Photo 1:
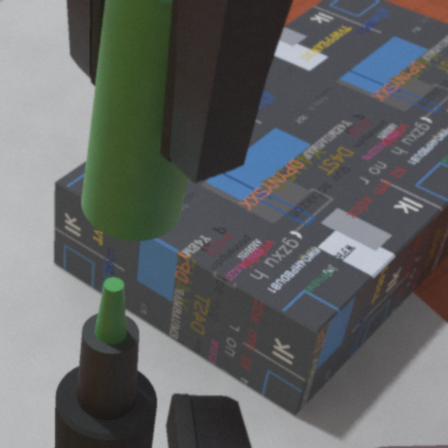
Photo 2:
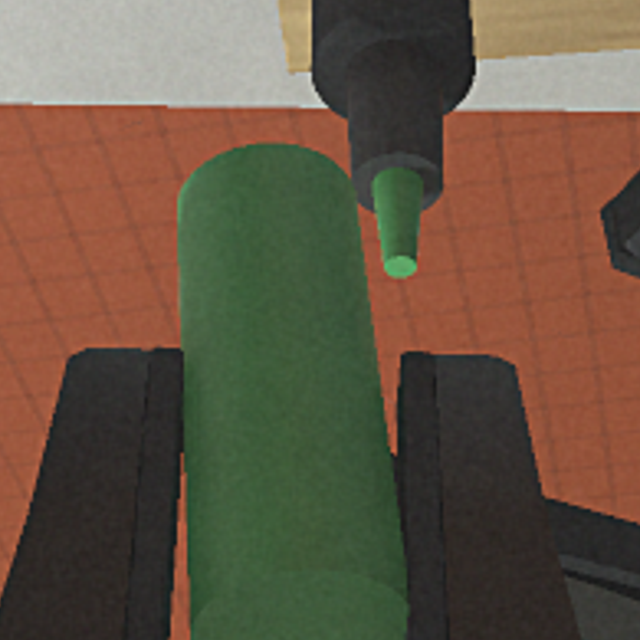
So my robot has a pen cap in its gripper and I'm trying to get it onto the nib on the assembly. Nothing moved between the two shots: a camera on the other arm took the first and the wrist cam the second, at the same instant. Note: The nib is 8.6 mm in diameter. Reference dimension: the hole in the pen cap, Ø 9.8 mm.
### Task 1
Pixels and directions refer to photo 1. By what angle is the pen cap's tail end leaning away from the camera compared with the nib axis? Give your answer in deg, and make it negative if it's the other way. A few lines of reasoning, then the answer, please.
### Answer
Leading end at [130, 207]
30 mm back along its center line: [162, 19]
If it were straight, that would be at [146, 9]
The difference has a component of 7.8 px nearer to the camera
At about 4.36 px/mm, that's 7.8 / 4.36 = 1.8 mm
Its tail end leans asin(1.8 / 30) = 3° that way, so its leading end points further from the camera
=> -3
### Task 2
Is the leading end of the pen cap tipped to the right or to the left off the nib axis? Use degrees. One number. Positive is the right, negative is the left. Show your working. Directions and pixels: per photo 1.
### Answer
Leading end at [130, 207]
30 mm back along its center line: [162, 19]
If it were straight, that would be at [146, 9]
The difference has a component of 17.0 px to the right
At about 8.67 px/mm, that's 17.0 / 8.67 = 2.0 mm
Its tail end leans asin(2.0 / 30) = 4° that way, so its leading end points to the left
=> -4
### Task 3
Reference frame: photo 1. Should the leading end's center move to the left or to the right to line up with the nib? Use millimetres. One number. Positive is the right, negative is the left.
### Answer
-1.5
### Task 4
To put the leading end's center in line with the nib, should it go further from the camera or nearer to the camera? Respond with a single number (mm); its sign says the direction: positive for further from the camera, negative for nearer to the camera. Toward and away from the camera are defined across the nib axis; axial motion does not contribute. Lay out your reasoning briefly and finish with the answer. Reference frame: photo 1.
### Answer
Photo 1: leading end at [130, 207], nib at [113, 284]
Photo 2: leading end at [266, 204], nib at [400, 267]
Let g be the gap along the axis, d the offset away from photo 1's camera, and s the offset to the right in photo 1
s ≈ 1.5 mm
In photo 1 it looks 10.7 mm out along the axis: 0.72 g + 0.7 d - 0.01 s = 10.7
In photo 2 it looks -5.0 mm out along the axis: 0.76 g - 0.4 d - 0.52 s = -5.0
Solving: g = 1.6 mm, d = 13.6 mm
=> -13.6
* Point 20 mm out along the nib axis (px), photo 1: [122, 160]
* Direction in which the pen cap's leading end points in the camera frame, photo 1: [-0.05, 0.68, 0.73]
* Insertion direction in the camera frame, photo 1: [0.01, 0.73, 0.69]
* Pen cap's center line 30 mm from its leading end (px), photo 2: [294, 542]
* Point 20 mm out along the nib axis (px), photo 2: [408, 477]
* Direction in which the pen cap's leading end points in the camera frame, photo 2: [-0.08, -0.69, 0.72]
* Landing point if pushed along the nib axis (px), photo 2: [267, 189]
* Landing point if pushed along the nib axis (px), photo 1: [130, 216]
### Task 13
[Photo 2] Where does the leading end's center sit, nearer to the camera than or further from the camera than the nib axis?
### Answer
Nearer
